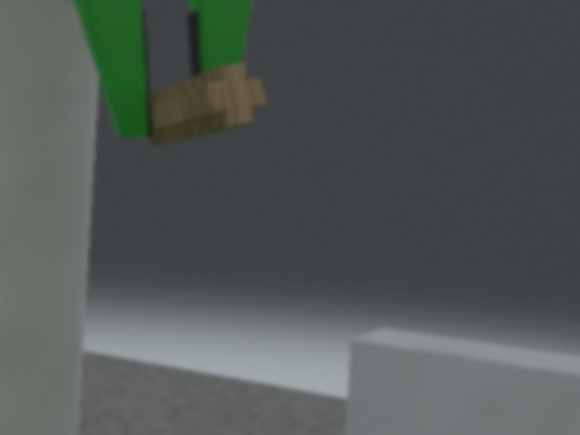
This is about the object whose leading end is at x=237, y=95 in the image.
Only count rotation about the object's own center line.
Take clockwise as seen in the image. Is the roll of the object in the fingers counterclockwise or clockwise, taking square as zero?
counterclockwise
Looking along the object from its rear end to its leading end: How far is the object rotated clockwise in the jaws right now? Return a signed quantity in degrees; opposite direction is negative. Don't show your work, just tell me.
5
